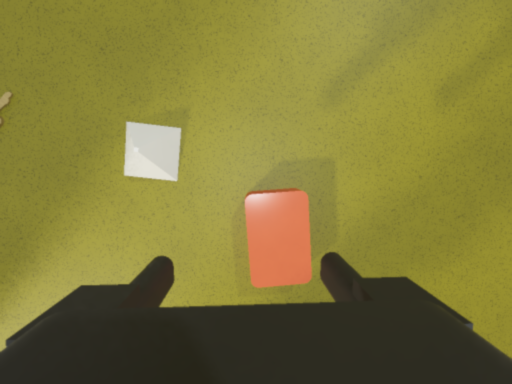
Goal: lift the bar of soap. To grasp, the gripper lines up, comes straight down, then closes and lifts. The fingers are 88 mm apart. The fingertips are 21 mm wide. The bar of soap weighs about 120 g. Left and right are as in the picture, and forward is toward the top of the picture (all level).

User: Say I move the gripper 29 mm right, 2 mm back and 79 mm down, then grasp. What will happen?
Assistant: It slips out of the fingers as they lift.

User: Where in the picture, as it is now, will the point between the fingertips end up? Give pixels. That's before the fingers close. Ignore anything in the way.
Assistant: [277, 233]
